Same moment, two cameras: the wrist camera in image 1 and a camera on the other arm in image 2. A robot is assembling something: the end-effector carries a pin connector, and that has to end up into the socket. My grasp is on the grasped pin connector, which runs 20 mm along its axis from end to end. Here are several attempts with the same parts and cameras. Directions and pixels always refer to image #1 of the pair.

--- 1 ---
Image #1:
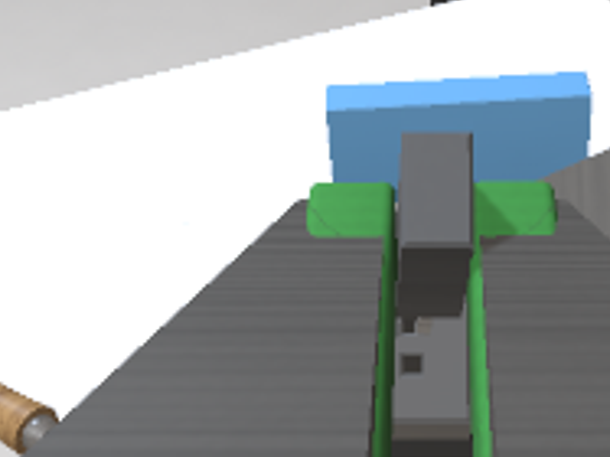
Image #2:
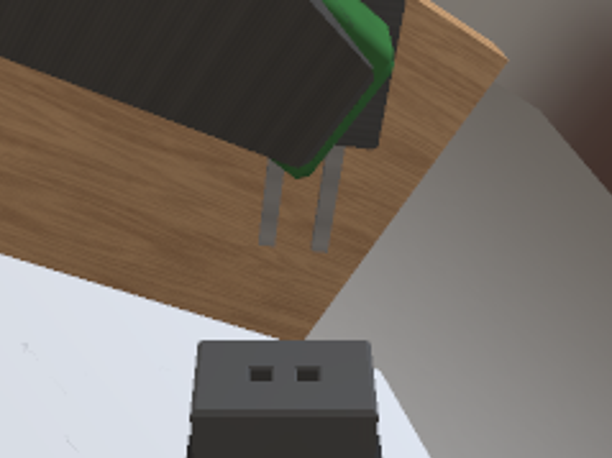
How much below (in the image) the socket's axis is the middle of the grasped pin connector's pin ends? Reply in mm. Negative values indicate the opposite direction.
-0.6
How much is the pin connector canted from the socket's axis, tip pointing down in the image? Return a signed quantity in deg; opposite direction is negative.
7
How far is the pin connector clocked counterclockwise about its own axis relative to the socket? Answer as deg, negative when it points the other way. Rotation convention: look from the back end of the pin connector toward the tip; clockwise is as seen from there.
0
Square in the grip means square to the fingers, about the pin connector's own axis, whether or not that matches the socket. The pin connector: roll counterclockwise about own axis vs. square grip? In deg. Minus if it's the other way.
0
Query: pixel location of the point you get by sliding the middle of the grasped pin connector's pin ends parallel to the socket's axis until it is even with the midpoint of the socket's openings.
(424, 337)
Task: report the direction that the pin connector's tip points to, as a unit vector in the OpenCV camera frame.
[-0.04, 0.37, 0.93]

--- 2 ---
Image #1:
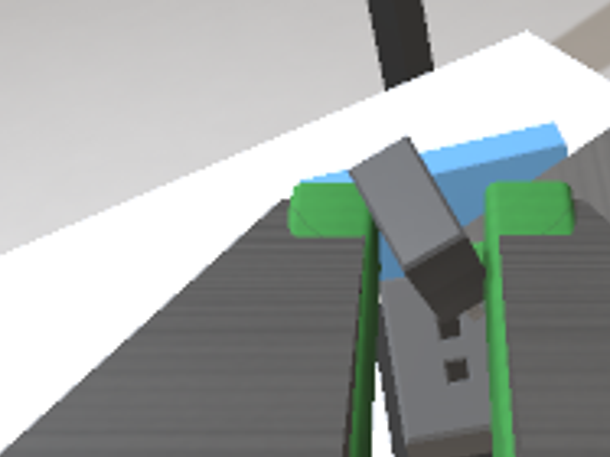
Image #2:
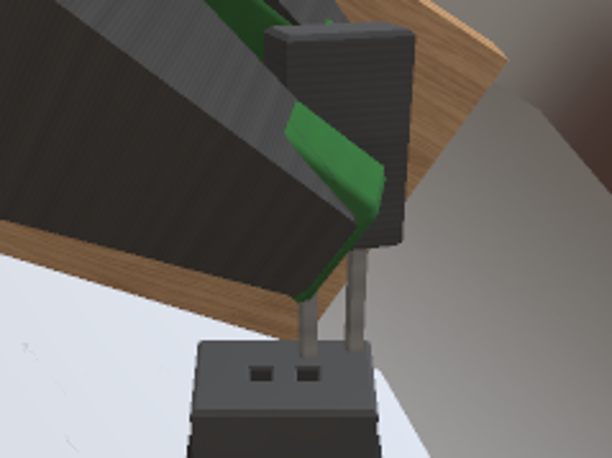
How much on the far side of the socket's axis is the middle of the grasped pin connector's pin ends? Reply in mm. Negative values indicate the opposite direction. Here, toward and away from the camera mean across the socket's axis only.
3.4
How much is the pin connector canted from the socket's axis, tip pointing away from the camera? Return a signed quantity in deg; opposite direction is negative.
1
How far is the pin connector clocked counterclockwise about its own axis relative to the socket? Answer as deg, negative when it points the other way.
18
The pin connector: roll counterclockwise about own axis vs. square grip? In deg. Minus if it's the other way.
28
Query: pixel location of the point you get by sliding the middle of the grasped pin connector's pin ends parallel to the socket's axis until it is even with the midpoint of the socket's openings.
(466, 305)
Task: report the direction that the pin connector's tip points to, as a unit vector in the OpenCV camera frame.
[0.22, 0.28, 0.93]

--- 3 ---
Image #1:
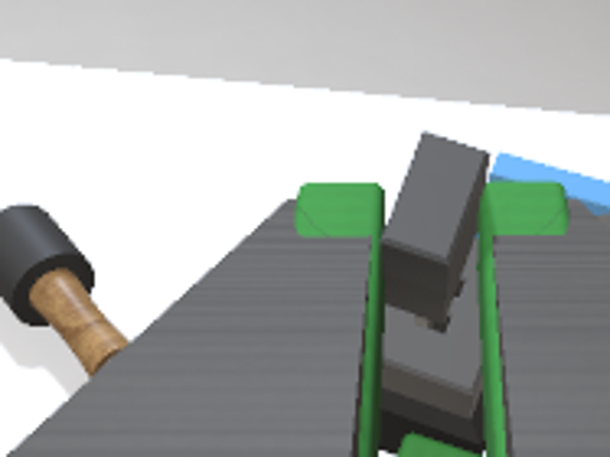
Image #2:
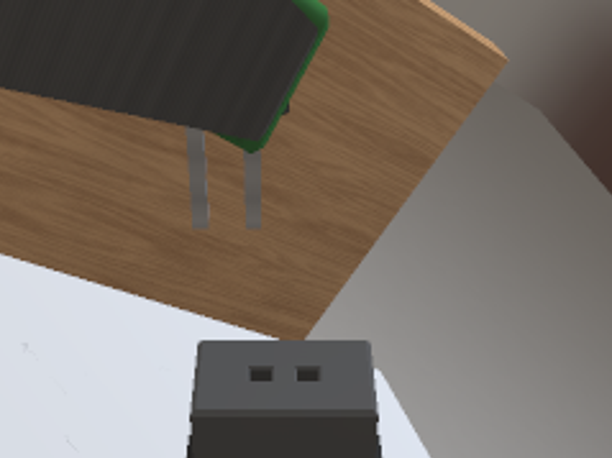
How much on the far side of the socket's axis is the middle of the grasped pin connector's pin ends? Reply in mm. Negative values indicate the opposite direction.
-3.5
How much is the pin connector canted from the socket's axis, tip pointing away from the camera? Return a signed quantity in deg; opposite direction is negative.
0
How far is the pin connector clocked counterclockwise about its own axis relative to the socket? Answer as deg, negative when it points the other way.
1
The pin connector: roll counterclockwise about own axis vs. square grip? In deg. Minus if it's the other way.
-19
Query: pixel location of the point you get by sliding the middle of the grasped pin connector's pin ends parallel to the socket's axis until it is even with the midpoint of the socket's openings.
(429, 342)
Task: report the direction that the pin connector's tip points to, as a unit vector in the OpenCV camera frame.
[-0.01, 0.32, 0.95]

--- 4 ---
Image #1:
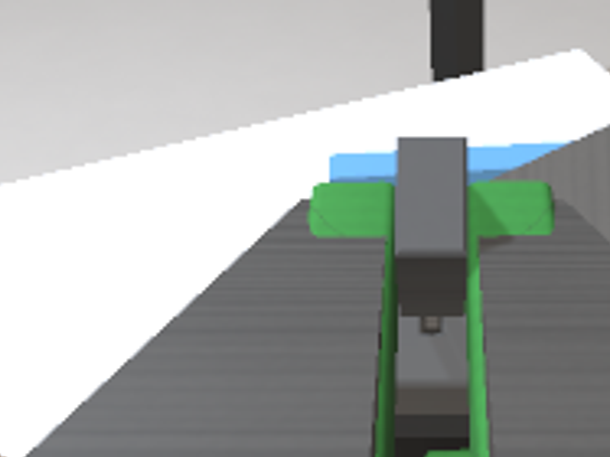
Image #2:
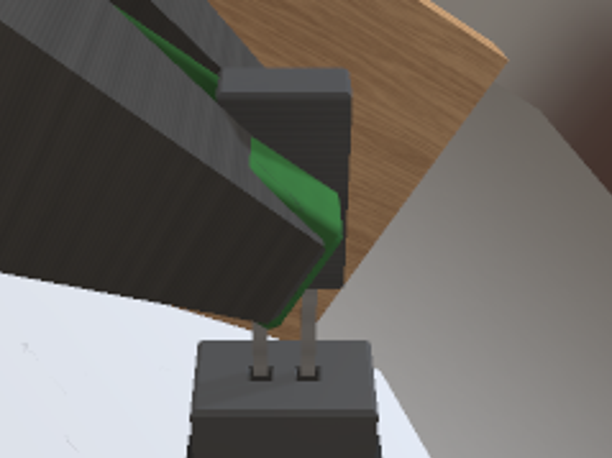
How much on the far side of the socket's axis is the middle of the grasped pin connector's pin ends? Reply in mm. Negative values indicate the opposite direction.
0.0
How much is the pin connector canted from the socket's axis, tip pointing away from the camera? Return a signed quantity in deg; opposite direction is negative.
0
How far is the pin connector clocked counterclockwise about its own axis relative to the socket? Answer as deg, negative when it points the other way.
0
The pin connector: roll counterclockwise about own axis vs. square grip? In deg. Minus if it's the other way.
0
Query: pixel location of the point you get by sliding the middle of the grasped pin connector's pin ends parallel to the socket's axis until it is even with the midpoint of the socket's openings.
(431, 301)
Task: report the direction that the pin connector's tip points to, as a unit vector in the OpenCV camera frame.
[0.01, 0.33, 0.95]

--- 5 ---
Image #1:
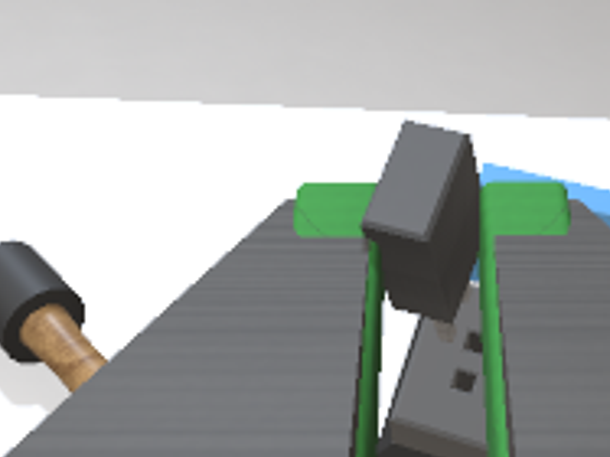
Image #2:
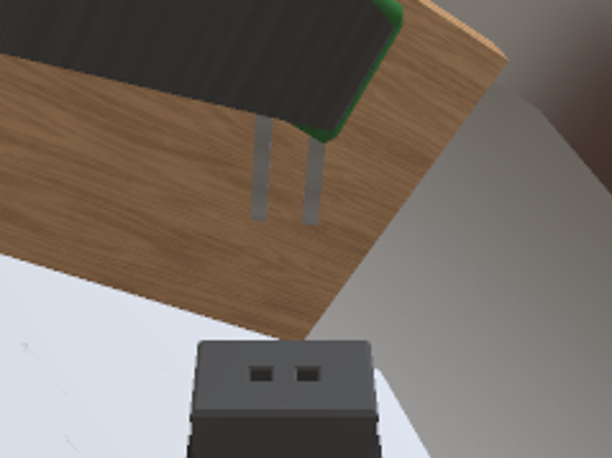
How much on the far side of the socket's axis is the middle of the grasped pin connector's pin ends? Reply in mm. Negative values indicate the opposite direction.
0.3
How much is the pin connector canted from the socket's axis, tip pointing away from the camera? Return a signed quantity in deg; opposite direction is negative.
-6
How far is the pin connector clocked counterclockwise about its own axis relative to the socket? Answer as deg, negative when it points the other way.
-2
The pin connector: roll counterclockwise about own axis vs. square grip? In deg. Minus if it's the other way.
-20
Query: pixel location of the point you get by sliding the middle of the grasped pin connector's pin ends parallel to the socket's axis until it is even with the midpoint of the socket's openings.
(453, 356)
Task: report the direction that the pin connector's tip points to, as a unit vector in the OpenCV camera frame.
[0.15, 0.44, 0.89]

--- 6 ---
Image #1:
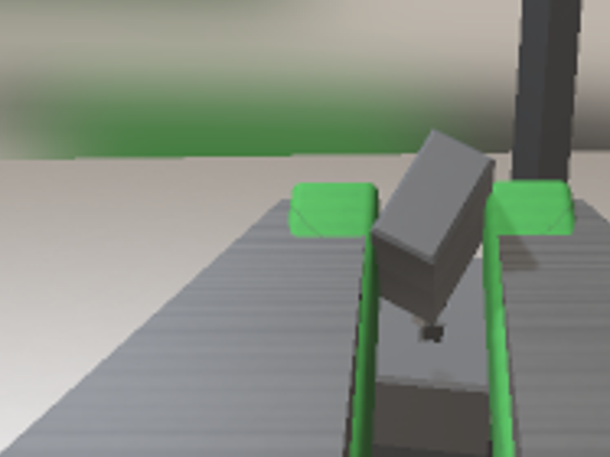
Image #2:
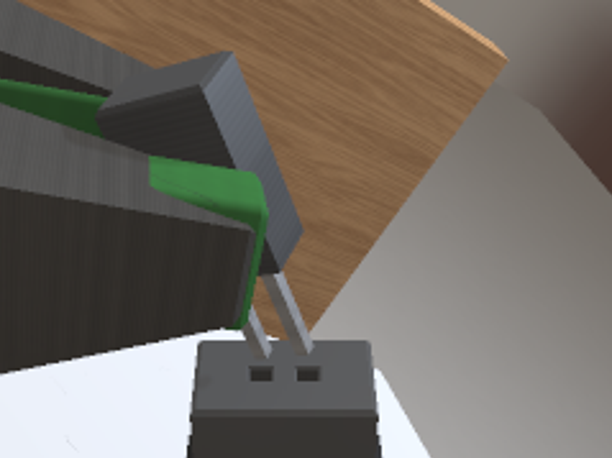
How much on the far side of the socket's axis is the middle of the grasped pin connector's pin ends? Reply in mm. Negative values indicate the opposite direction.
0.0
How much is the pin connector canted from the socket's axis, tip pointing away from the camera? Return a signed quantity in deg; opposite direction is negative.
21
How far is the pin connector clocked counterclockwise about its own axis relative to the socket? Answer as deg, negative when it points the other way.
-22
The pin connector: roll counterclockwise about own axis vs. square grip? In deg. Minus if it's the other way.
-29
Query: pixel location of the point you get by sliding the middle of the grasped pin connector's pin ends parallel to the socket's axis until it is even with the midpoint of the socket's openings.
(433, 314)
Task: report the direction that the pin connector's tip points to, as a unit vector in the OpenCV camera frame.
[0.01, 0.33, 0.95]
